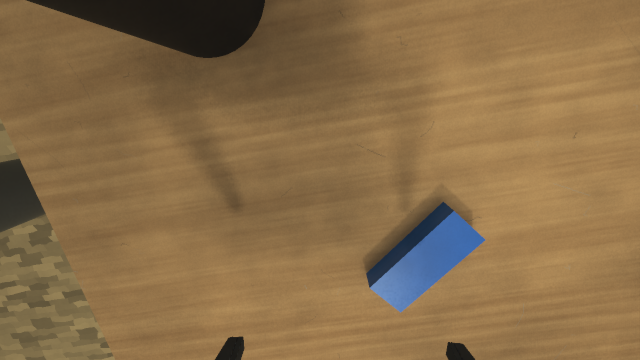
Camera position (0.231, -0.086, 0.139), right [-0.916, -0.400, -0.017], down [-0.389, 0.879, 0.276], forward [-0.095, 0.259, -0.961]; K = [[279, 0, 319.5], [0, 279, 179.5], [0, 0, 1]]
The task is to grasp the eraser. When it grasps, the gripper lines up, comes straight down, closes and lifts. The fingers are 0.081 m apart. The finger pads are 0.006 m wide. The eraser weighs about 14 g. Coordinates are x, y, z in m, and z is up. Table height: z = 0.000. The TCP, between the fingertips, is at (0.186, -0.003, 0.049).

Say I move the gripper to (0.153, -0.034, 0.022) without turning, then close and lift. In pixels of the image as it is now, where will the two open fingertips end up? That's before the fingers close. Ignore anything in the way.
(345, 270) and (516, 274)

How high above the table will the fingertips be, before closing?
0.022 m

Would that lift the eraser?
No.
